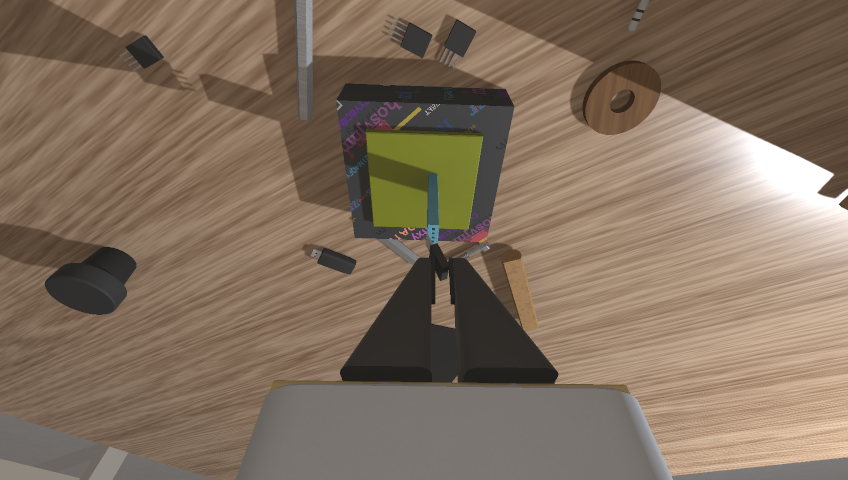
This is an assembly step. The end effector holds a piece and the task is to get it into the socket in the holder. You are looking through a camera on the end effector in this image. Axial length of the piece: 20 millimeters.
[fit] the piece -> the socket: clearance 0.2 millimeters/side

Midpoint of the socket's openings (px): [432, 235]
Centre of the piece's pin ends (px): [426, 238]
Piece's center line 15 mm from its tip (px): [439, 264]
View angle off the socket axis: 40.5°
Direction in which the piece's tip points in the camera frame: [-0.39, -0.76, 0.52]
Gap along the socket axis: 3.5 mm
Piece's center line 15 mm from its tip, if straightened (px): [426, 261]
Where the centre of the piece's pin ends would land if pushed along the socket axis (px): [426, 233]

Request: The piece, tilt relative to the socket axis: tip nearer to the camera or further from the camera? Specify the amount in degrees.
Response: 13.8° nearer

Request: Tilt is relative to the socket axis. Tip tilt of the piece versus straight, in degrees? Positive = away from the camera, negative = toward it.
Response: -13.8°

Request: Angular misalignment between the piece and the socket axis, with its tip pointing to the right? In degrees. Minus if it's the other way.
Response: -24.0

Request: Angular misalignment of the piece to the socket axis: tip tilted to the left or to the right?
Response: Left
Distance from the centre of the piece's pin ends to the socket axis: 3.2 mm
